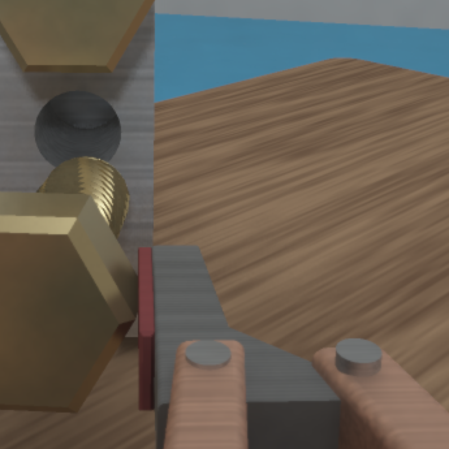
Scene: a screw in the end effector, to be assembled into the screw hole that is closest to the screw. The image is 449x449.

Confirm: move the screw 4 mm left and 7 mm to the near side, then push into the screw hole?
No. Tilt the screw's rear end 7° right and 5° to the far side, pivoting on its leading end. Then make that move, and push it straight in.
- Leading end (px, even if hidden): [86, 197]
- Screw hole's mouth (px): [77, 132]
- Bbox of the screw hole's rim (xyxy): [34, 91, 120, 173]
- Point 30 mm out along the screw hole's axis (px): [65, 190]
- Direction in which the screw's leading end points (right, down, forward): [0.06, -0.12, 0.99]
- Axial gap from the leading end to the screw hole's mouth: 13 mm
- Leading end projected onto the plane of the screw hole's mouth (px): [90, 171]
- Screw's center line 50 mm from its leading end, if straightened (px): [65, 349]
